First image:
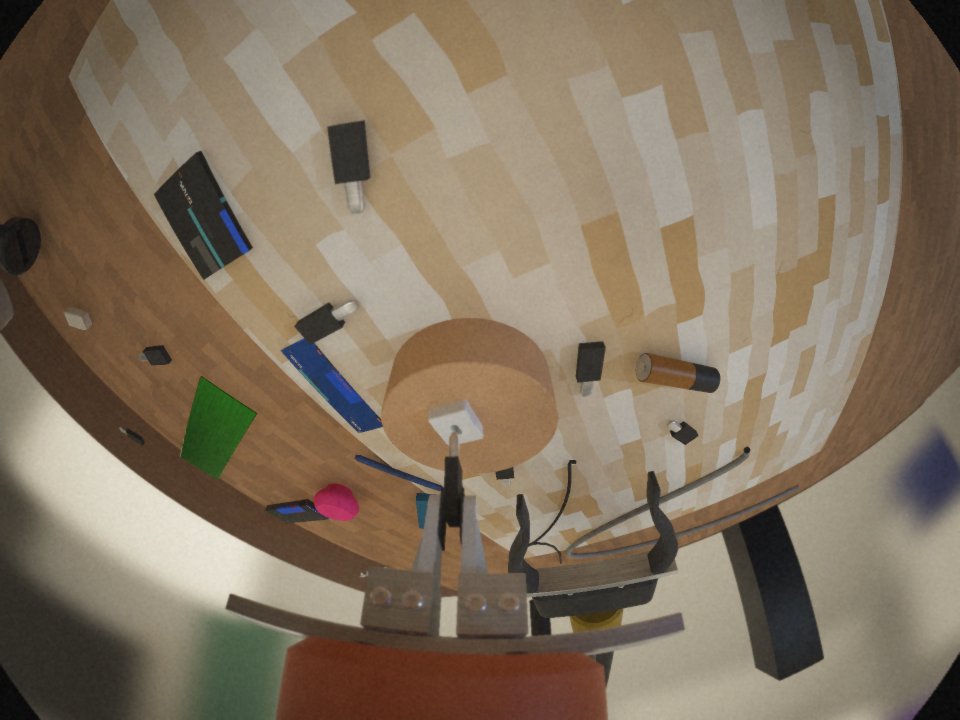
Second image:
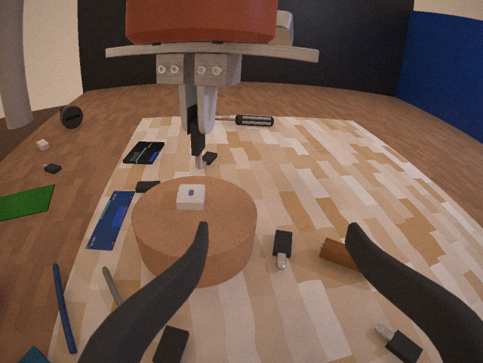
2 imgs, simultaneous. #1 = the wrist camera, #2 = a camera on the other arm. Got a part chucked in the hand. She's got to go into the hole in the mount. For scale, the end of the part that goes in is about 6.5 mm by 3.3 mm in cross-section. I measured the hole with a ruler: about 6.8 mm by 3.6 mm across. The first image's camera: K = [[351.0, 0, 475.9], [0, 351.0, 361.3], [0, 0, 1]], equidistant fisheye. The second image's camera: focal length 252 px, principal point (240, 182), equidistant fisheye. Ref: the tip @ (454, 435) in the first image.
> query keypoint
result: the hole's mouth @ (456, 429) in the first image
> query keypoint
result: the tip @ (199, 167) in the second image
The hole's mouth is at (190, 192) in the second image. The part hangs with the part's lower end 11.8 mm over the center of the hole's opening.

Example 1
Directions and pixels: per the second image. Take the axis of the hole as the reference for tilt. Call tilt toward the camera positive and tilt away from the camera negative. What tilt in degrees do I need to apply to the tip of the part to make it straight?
+4.6°
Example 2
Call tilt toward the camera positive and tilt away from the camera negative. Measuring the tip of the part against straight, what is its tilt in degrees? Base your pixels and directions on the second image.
-4.6°
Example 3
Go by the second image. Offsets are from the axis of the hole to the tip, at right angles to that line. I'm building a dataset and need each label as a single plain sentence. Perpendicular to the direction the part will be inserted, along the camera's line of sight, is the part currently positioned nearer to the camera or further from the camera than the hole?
It is positioned further from the camera.
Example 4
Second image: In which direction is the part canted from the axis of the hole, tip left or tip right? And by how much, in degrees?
Right, 0.9°
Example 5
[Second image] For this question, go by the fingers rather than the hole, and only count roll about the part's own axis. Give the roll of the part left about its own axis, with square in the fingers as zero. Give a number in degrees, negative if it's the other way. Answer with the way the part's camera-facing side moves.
-4.6
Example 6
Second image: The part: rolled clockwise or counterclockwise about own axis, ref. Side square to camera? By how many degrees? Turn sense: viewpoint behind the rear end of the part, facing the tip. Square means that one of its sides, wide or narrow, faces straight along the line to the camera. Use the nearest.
Can't tell exactly from this view: somewhere between 33.0° clockwise and 7.0° counterclockwise. I'd look again from closer, or from another side.
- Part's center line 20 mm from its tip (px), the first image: (453, 485)
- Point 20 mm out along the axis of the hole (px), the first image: (454, 471)
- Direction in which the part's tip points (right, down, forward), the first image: [-0.02, -0.72, 0.70]
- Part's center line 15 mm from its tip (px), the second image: (198, 147)
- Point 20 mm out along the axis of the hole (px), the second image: (189, 164)
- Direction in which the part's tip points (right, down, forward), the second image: [-0.06, 0.79, 0.60]
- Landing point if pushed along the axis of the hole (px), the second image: (199, 183)
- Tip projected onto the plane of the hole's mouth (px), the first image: (455, 410)
